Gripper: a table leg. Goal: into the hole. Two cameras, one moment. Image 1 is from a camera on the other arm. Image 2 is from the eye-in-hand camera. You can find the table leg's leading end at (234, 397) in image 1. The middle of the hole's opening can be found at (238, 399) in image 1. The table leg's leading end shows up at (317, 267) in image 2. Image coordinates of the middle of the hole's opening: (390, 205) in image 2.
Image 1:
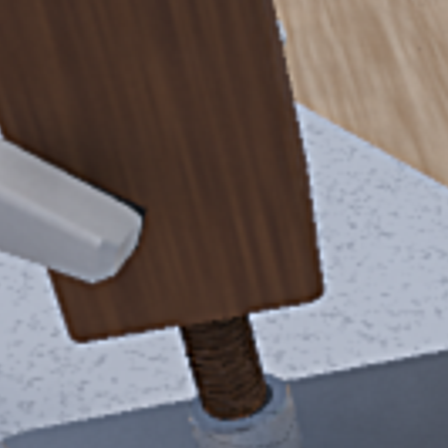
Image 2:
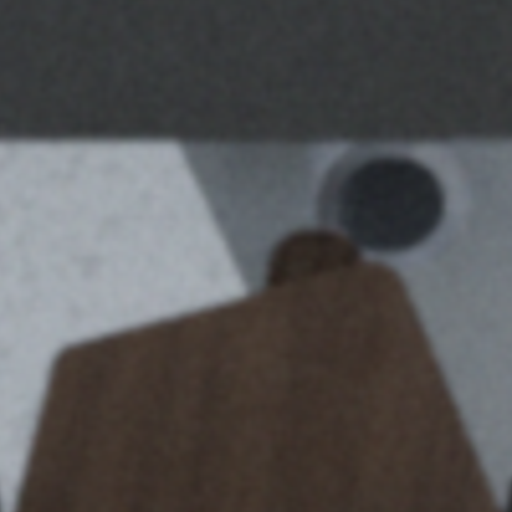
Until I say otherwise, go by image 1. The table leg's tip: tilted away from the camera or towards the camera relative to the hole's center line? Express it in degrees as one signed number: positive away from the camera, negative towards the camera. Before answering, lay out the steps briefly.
Tip at (234, 397)
30 mm back along its center line: (176, 182)
If it were straight, that would be at (170, 161)
The difference has a component of 18.5 px towards the camera
At about 4.16 px/mm, that's 18.5 / 4.16 = 4.4 mm
Its back end leans asin(4.4 / 30) = 8° that way, so its tip points away from the camera
Final answer: 8
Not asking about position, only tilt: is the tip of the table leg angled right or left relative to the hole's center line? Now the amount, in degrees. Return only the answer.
0 degrees
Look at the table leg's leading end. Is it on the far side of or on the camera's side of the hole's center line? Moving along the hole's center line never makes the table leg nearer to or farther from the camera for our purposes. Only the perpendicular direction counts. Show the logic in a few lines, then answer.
Image 1: tip at (234, 397), hole at (238, 399)
Image 2: tip at (317, 267), hole at (390, 205)
Let g be the gap along the axis, d the offset away from image 1's camera, and s the offset to the right in image 1
s ≈ -0.4 mm
In image 1 it looks 0.3 mm out along the axis: 0.84 g + 0.55 d = 0.3
In image 2 it looks -6.0 mm across the axis (right is positive): 0.92 d + 0.39 s = -6.0
Solving: g = 4.5 mm, d = -6.4 mm
Final answer: camera's side
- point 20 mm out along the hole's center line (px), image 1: (199, 255)
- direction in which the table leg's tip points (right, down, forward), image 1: [0.16, 0.69, 0.71]
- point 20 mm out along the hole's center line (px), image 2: (403, 345)
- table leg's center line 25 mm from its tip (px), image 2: (279, 475)
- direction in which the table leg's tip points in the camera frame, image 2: [0.12, -0.74, 0.67]
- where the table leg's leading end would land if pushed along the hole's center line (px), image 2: (316, 237)
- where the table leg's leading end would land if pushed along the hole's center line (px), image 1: (242, 429)
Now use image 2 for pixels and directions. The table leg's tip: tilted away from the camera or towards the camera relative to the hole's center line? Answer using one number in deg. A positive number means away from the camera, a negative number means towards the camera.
-4
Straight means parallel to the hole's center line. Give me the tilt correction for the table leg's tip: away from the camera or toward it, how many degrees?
Away from the camera, 4°
